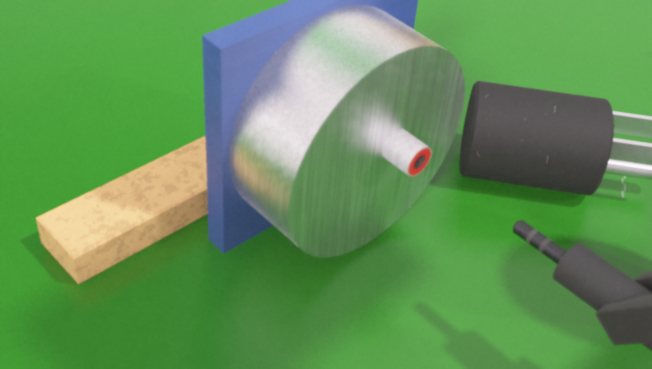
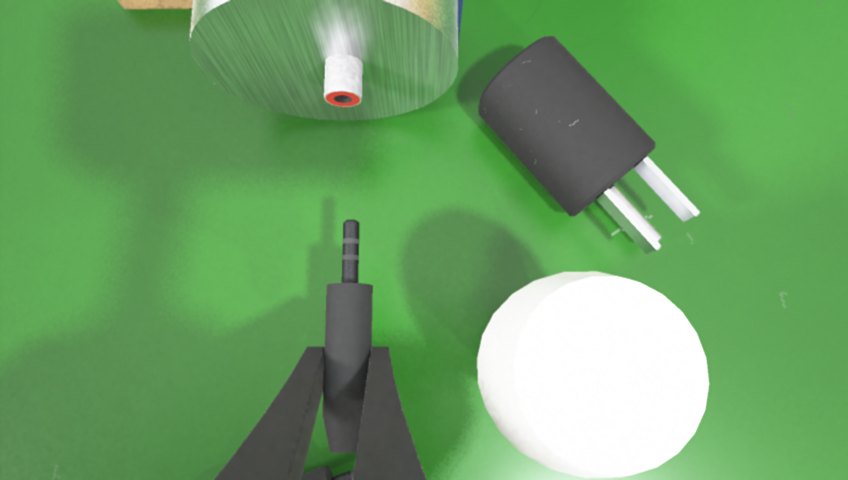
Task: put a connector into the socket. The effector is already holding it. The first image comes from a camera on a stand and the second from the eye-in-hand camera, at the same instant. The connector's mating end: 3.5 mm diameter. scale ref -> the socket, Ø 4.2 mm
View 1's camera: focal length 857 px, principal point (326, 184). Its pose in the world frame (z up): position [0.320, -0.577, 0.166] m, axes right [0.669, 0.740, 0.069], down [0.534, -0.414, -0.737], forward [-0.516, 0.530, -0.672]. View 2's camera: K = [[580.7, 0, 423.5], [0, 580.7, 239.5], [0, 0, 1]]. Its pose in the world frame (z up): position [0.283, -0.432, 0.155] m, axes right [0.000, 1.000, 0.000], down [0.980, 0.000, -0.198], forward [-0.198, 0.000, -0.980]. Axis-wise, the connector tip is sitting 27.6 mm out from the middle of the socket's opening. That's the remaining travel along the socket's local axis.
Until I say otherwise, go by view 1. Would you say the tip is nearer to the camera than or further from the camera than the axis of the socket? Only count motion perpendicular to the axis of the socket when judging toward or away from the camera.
further

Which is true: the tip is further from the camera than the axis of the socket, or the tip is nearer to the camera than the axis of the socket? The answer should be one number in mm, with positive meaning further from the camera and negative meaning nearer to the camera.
2.4

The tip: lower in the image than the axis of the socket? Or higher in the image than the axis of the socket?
higher
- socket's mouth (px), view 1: (419, 161)
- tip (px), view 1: (516, 225)
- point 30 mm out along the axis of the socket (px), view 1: (518, 232)
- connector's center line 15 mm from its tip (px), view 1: (570, 264)
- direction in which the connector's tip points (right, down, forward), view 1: [-0.67, -0.53, 0.52]
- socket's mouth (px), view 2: (342, 99)
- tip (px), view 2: (351, 220)
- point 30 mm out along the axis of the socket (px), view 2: (339, 230)
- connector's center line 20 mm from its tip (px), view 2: (349, 314)
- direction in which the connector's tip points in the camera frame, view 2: [0.00, -0.98, 0.20]
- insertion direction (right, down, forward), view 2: [0.00, -0.98, 0.20]
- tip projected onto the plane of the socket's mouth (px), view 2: (354, 100)
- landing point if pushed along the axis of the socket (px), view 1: (426, 160)

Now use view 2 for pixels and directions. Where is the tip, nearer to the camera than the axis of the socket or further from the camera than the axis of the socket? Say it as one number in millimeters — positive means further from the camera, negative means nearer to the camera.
0.6
